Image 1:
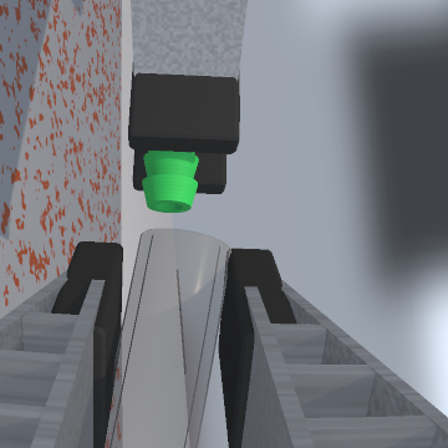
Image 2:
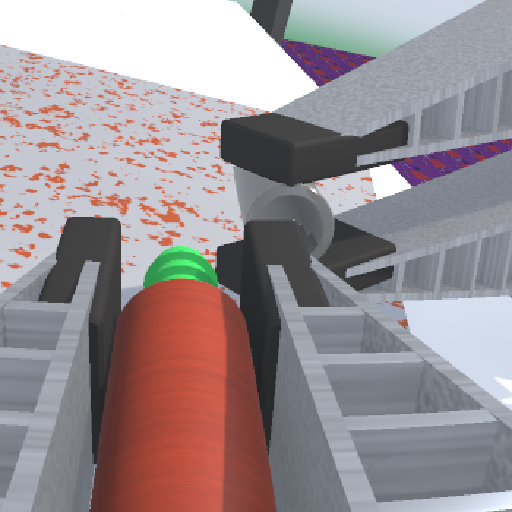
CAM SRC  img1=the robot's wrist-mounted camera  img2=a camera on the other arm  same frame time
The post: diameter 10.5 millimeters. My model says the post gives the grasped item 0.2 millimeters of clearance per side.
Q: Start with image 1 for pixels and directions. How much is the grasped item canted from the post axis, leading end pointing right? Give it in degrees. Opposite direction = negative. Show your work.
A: Leading end at (185, 243)
30 mm back along its center line: (149, 434)
If it were straight, that would be at (177, 437)
The difference has a component of 27.5 px left
At about 6.79 px/mm, that's 27.5 / 6.79 = 4.1 mm
Its tail end leans asin(4.1 / 30) = 8° that way, so its leading end points right
Answer: 8

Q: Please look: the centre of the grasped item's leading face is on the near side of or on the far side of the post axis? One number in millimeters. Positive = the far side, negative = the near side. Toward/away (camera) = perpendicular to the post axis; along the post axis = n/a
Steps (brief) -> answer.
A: Image 1: leading end at (185, 243), post at (169, 206)
Image 2: leading end at (289, 228), post at (180, 271)
Let g be the gap along the axis, d the offset away from image 1's camera, and s the offset to the right in image 1
s ≈ 3.1 mm
In image 1 it looks 5.5 mm out along the axis: 0.96 g + 0.28 d = 5.5
In image 2 it looks 17.5 mm across the axis (right is positive): -1.0 d + 0.05 s = 17.5
Solving: g = 10.8 mm, d = -17.3 mm
Answer: -17.3

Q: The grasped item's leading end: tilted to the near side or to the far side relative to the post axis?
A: Far side
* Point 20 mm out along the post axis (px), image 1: (164, 314)
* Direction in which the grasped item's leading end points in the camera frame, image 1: [0.19, -0.92, 0.36]
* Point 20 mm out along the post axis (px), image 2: (179, 222)
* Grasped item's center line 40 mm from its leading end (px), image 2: (270, 182)
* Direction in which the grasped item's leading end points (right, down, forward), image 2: [-0.04, 0.10, -0.99]
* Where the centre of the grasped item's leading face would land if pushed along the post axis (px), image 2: (299, 255)
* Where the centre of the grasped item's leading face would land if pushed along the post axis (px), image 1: (188, 177)
